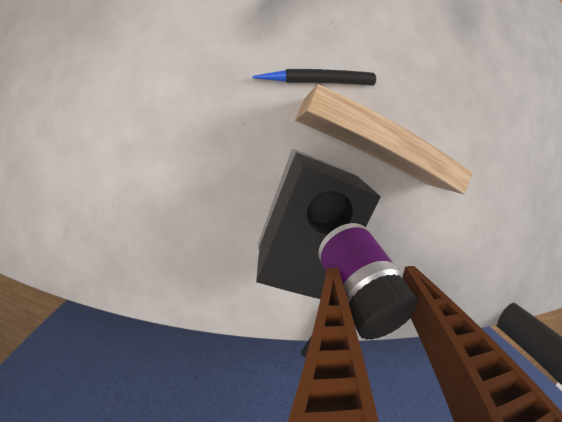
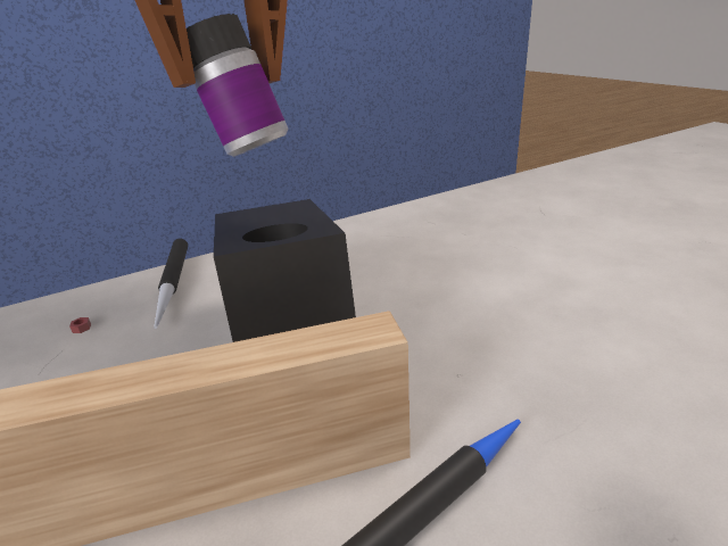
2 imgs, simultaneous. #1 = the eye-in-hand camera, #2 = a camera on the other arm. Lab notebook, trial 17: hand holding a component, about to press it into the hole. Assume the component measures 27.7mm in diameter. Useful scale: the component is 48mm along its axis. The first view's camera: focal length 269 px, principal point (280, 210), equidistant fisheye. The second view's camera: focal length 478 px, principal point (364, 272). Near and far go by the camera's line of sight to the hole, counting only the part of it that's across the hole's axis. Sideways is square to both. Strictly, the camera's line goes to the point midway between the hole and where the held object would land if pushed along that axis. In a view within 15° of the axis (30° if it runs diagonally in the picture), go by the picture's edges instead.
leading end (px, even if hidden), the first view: (343, 244)
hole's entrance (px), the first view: (330, 213)
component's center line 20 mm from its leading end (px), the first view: (360, 271)
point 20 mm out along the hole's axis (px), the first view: (337, 226)
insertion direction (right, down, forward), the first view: [-0.03, -0.37, 0.93]
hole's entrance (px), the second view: (275, 232)
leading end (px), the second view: (260, 145)
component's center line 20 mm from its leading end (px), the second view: (238, 98)
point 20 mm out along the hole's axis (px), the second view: (267, 187)
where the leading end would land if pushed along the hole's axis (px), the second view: (275, 231)
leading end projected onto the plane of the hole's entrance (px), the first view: (329, 215)
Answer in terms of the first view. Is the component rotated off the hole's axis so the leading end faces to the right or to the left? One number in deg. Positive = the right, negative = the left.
-5
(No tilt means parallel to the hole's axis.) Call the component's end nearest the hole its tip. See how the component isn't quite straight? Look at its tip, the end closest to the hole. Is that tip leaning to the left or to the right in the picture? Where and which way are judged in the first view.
Left
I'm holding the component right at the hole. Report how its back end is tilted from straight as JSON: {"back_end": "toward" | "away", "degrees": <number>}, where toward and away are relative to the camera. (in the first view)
{"back_end": "away", "degrees": 15}
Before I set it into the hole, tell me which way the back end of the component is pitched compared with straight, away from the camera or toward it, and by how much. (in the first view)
Away from the camera by 15°
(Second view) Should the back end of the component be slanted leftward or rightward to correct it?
It should be slanted rightward.
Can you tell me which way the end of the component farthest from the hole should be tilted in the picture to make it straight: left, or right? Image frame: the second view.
Right
